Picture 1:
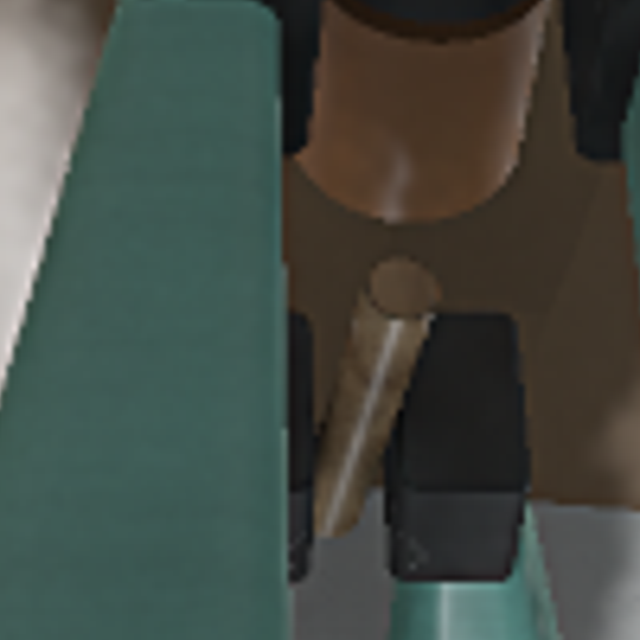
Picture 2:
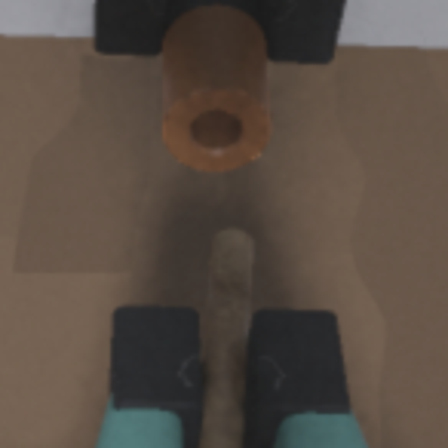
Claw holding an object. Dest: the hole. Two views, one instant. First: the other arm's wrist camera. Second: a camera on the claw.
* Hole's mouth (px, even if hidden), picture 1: (403, 130)
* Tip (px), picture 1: (402, 287)
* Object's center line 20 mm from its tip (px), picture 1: (358, 418)
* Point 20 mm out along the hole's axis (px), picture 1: (378, 302)
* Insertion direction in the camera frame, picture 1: [0.02, -0.65, -0.76]
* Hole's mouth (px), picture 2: (216, 132)
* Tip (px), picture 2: (232, 241)
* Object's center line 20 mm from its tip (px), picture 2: (224, 368)
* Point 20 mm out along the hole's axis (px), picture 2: (220, 237)
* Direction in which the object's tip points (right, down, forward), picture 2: [0.10, -0.83, 0.54]
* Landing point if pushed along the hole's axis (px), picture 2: (228, 138)
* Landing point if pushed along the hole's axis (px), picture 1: (428, 119)
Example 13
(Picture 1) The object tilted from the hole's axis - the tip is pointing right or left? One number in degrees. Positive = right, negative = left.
5
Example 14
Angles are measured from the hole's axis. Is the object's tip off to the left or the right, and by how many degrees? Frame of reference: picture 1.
The right, 5°
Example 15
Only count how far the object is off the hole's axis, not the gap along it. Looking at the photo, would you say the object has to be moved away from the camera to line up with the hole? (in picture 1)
No
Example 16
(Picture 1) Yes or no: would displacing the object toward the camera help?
Yes
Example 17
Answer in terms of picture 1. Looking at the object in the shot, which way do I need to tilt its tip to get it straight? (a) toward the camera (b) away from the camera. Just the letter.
b
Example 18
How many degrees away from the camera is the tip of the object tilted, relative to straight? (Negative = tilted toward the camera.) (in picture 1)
-3°
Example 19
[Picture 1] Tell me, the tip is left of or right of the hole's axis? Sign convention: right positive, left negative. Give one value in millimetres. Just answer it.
1.5
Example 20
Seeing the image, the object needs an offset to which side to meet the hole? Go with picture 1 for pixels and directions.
The left
